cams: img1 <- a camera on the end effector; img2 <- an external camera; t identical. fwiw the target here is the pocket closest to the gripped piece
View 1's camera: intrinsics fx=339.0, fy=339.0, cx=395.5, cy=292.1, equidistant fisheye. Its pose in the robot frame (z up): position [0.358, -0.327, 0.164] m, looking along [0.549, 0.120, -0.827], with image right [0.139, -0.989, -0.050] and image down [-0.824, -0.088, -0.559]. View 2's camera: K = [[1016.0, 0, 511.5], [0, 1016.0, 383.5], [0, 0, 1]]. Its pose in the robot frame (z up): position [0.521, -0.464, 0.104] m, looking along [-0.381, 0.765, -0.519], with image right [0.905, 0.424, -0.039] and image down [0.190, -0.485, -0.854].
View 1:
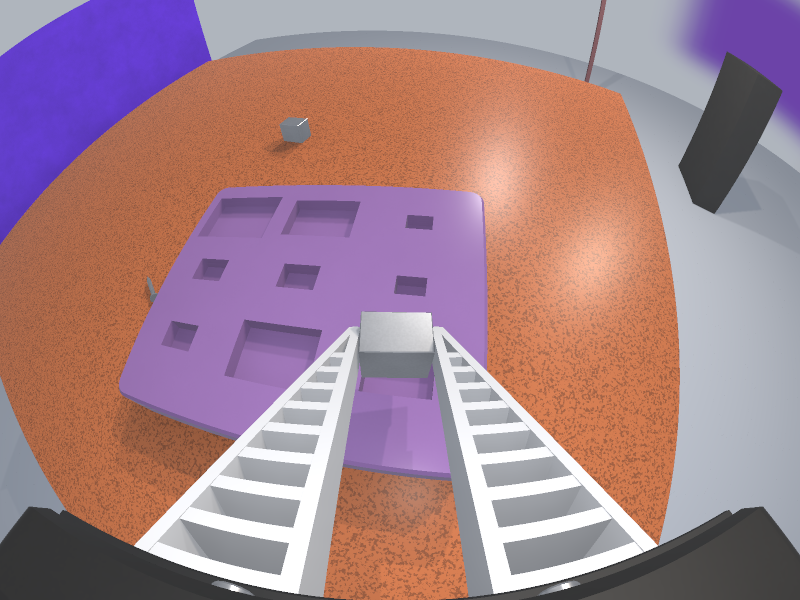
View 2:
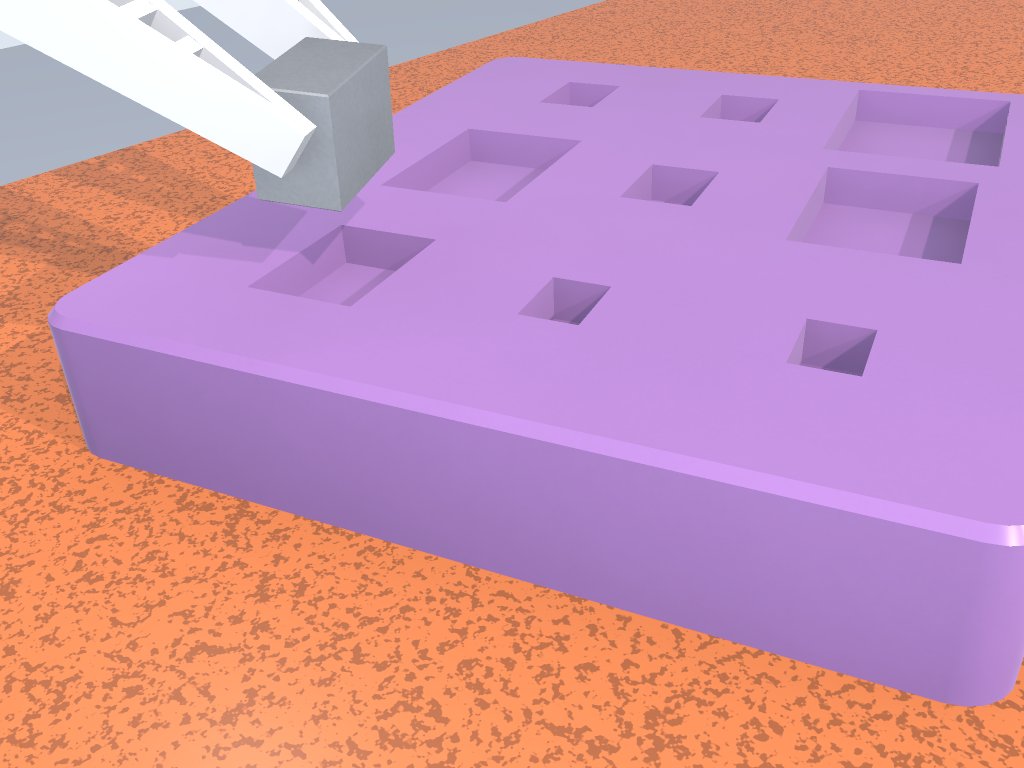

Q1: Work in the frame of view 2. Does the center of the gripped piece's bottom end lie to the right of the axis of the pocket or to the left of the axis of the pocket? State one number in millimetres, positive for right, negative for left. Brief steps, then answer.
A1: Lower end at (329, 176), pocket at (345, 262)
Gap along the axis ≈ 17.2 mm
Pushed straight in, it lands at (341, 260)
Its miss has a component of 4.1 px left
Scale that way ≈ 5.13 px/mm
Offset = 4.1 / 5.13 = 0.8 mm
Answer: -0.8

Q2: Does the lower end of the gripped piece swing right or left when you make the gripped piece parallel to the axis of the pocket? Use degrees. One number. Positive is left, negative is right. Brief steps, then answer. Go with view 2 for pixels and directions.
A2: Lower end at (329, 176)
20 mm back along its center line: (317, 72)
If it were straight, that would be at (314, 68)
The difference has a component of 1.9 px right
At about 5.7 px/mm, that's 1.9 / 5.7 = 0.3 mm
Its tail end leans asin(0.3 / 20) = 1° that way, so its lower end points left
Answer: -1

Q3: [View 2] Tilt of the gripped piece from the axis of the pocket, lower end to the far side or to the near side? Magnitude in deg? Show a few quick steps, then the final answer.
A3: Lower end at (329, 176)
20 mm back along its center line: (317, 72)
If it were straight, that would be at (314, 68)
The difference has a component of 3.1 px to the near side
At about 1.38 px/mm, that's 3.1 / 1.38 = 2.2 mm
Its tail end leans asin(2.2 / 20) = 6° that way, so its lower end points to the far side
Answer: 6 deg to the far side

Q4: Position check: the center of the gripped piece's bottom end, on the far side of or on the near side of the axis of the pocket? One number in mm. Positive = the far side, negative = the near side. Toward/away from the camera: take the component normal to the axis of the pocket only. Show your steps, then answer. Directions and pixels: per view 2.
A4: View 2: lower end at (329, 176), pocket at (345, 262)
View 1: lower end at (394, 359), pocket at (398, 371)
Let g be the gap along the axis, d the offset away from view 2's camera, and s the offset to the right in view 2
s ≈ -0.8 mm
In view 2 it looks 16.3 mm out along the axis: 0.92 g + 0.4 d = 16.3
In view 1 it looks -1.0 mm across the axis (right is positive): -0.93 d - 0.37 s = -1.0
Solving: g = 17.1 mm, d = 1.4 mm
Answer: +1.4

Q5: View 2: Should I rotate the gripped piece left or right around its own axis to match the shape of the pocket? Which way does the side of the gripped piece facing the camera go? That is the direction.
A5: Left

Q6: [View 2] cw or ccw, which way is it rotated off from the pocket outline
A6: ccw
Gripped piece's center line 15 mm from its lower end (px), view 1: (395, 340)
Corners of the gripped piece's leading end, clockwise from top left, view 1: (363, 340), (425, 341), (427, 378), (361, 377)
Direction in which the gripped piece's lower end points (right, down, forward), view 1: [-0.04, 0.61, 0.79]
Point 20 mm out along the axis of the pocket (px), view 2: (332, 164)
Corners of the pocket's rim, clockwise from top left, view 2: (247, 286), (341, 224), (436, 239), (350, 306)
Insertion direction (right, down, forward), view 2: [0.04, 0.85, 0.52]
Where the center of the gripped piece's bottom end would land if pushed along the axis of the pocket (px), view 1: (396, 374)

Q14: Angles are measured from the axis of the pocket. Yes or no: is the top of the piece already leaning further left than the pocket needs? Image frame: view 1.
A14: no

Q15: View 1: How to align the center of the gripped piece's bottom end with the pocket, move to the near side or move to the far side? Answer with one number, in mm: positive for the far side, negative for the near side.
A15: +1.2

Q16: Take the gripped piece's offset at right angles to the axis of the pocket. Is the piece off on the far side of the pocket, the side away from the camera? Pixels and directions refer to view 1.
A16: No
